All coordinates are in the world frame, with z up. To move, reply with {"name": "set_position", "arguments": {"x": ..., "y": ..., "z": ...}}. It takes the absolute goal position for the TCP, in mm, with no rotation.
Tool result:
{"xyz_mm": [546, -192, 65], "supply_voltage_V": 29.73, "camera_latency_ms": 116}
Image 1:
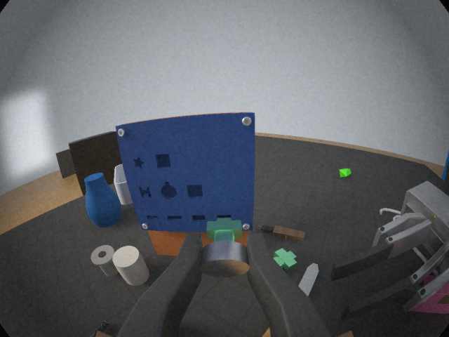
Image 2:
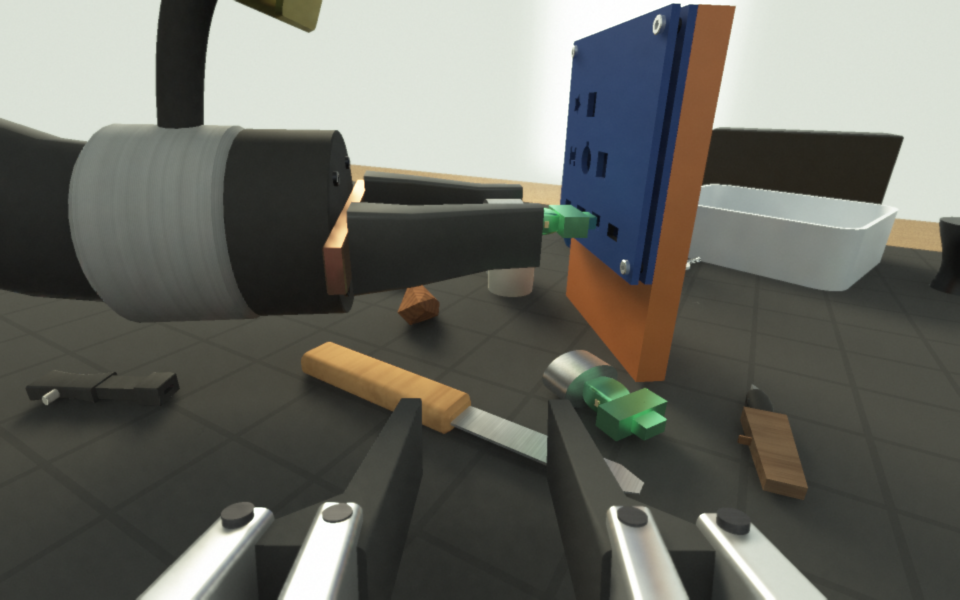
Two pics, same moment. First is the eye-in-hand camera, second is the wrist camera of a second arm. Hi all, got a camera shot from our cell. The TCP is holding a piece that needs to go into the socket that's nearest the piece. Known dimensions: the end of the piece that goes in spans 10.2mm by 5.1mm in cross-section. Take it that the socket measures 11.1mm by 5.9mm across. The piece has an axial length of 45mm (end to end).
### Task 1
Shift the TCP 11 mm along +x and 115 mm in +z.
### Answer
{"name": "set_position", "arguments": {"x": 557, "y": -192, "z": 180}}
